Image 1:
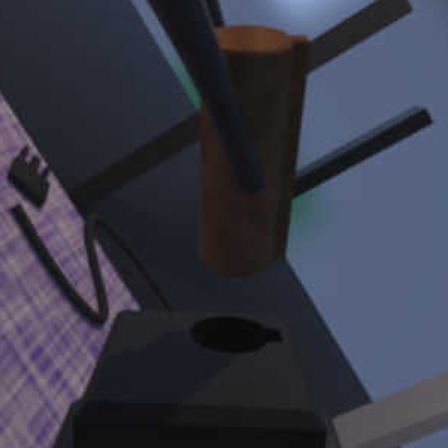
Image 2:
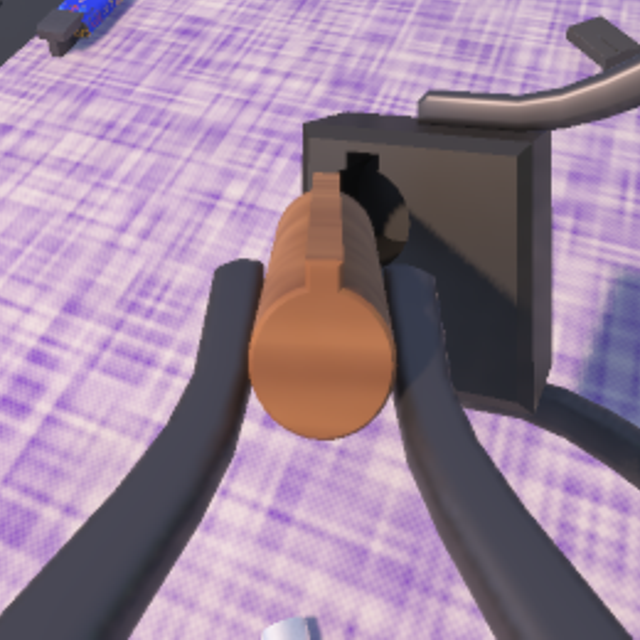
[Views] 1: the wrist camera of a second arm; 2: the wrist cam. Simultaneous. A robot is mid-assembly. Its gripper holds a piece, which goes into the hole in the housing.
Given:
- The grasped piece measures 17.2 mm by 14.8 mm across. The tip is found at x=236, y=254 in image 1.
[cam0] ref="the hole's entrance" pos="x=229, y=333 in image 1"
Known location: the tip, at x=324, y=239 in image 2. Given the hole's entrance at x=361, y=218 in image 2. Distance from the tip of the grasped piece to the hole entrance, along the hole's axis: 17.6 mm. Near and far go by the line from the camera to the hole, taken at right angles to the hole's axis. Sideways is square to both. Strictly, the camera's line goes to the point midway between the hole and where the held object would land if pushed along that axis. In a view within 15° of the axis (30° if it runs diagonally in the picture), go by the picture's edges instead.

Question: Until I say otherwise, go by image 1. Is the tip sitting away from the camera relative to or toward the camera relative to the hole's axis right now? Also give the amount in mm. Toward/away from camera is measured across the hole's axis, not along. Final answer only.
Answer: toward, 0.4 mm
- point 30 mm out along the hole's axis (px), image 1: x=236, y=194
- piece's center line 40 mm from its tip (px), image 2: x=322, y=346
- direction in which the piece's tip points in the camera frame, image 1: [0.00, 0.84, 0.55]
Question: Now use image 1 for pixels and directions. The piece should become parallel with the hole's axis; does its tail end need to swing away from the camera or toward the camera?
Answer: away
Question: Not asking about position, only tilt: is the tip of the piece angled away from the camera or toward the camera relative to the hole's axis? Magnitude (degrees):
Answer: away, 21.5 degrees
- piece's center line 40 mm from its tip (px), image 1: x=245, y=63
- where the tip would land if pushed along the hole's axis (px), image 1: x=232, y=334
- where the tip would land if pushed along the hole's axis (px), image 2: x=363, y=215
